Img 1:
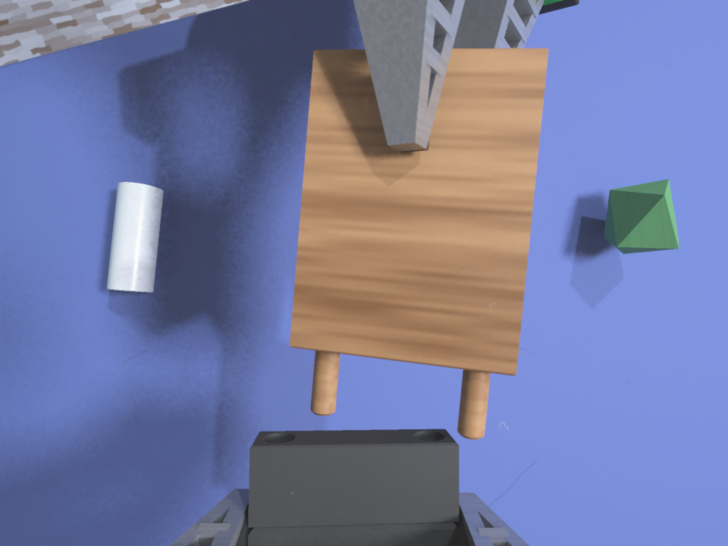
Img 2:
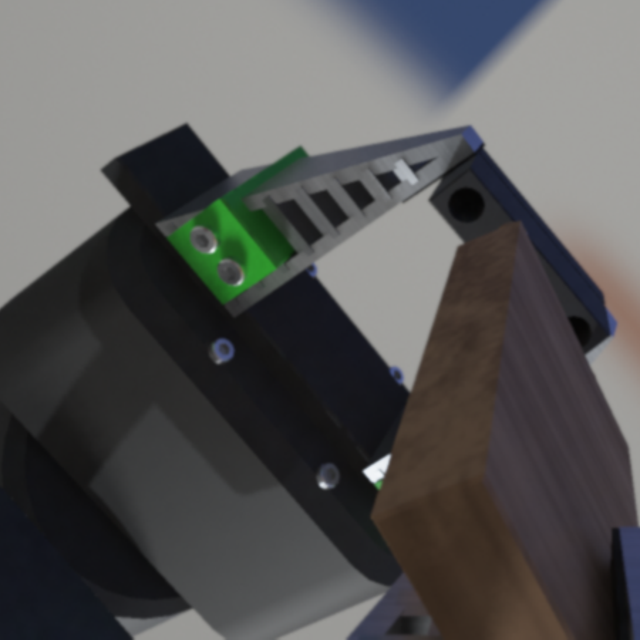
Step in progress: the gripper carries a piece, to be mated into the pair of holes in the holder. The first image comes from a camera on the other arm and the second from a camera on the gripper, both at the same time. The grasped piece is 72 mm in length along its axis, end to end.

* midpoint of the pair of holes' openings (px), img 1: [355, 436]
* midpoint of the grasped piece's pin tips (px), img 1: [394, 423]
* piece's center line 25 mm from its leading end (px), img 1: [405, 300]
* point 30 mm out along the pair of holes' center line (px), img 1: [356, 287]
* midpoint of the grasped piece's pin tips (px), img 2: [548, 308]
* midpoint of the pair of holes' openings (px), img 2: [521, 270]
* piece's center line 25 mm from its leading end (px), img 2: [545, 388]
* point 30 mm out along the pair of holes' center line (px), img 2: [512, 338]
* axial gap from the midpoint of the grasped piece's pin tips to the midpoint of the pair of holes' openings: 3 mm
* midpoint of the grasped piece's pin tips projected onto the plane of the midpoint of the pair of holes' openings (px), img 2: [548, 303]
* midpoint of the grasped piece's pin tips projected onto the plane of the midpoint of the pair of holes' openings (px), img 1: [394, 436]
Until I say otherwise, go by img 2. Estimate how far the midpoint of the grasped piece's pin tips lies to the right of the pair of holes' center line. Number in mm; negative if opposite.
5
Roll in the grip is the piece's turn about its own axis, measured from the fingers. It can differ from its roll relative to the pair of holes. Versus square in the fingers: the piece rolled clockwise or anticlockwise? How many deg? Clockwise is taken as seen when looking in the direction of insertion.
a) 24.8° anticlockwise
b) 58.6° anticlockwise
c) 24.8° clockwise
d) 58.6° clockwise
a
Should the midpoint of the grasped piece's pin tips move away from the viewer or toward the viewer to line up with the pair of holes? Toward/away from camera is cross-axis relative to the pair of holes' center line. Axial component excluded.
toward
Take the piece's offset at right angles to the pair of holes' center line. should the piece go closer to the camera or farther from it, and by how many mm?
closer to the camera, 6 mm
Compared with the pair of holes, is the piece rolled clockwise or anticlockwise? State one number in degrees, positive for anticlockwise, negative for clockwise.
-14.9
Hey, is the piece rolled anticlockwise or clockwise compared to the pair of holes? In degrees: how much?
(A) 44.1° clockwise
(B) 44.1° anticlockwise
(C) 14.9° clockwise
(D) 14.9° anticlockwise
C
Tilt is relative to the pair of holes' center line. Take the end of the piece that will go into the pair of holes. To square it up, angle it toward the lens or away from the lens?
Away from the lens
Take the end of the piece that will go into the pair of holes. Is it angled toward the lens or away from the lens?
Toward the lens
